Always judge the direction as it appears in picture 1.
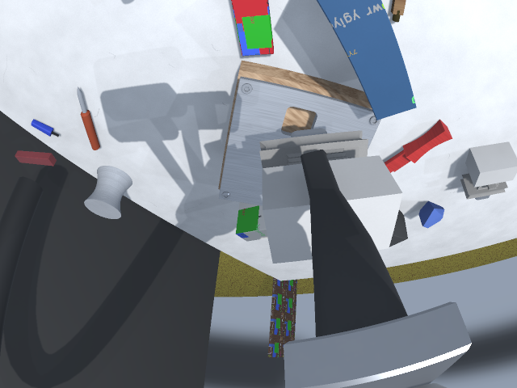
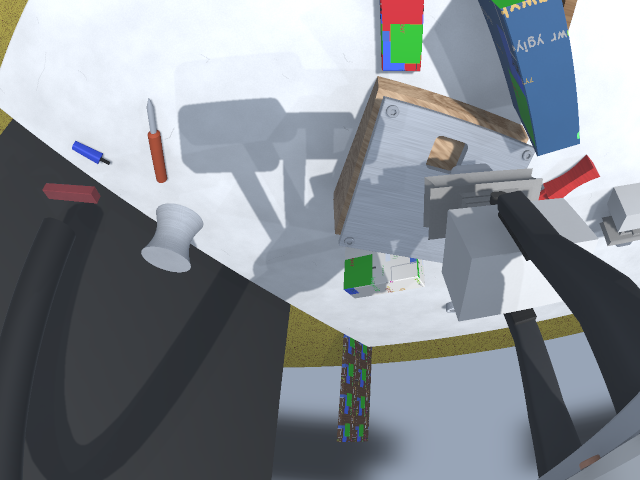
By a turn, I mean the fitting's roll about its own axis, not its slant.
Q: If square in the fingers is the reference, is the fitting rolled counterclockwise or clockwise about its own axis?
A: Clockwise
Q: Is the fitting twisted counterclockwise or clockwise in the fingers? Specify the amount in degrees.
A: Clockwise, 9°
